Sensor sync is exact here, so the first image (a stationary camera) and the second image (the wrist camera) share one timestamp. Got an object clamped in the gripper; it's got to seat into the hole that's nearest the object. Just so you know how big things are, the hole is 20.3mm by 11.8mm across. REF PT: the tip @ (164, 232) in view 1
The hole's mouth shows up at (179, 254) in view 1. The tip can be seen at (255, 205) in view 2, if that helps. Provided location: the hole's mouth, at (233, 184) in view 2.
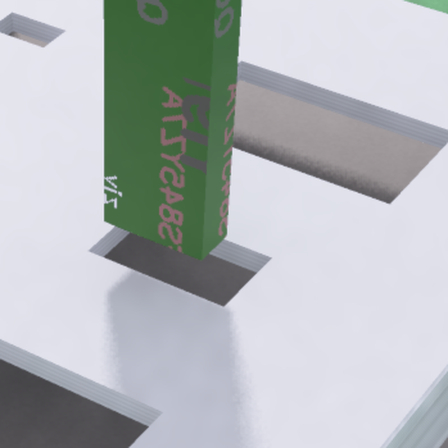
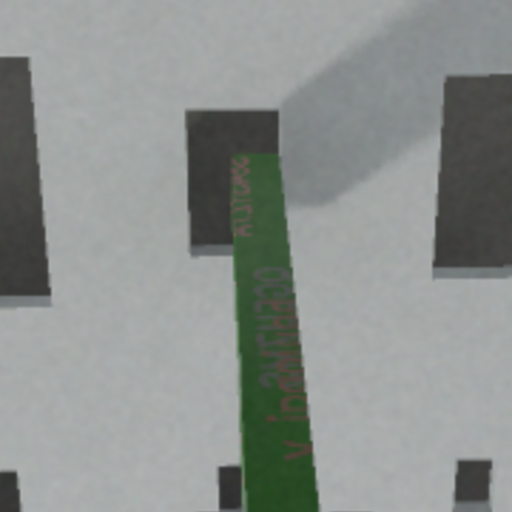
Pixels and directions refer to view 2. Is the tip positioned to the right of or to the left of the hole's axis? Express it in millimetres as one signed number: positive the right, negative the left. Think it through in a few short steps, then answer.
Tip at (255, 205), hole at (233, 184)
Gap along the axis ≈ 4.7 mm
Pushed straight in, it lands at (254, 189)
Its miss has a component of 20.1 px to the right
Scale that way ≈ 7.87 px/mm
Offset = 20.1 / 7.87 = 2.6 mm
Answer: 2.6
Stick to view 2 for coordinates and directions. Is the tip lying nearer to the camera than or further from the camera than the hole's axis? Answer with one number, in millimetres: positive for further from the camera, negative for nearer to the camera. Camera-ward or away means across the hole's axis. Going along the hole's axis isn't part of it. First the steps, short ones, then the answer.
View 2: tip at (255, 205), hole at (233, 184)
View 1: tip at (164, 232), hole at (179, 254)
Let g be the gap along the axis, d the offset away from view 2's camera, and s the offset to the right in view 2
s ≈ 2.6 mm
In view 2 it looks 2.6 mm out along the axis: 0.41 g + 0.91 d - 0.02 s = 2.6
In view 1 it looks 2.6 mm out along the axis: 0.79 g + 0.29 d - 0.53 s = 2.6
Solving: g = 4.8 mm, d = 0.8 mm
Answer: 0.8
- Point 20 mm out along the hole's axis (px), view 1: (184, 119)
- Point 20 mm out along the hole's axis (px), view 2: (236, 257)
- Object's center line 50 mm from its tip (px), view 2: (272, 433)
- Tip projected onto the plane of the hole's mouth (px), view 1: (163, 262)
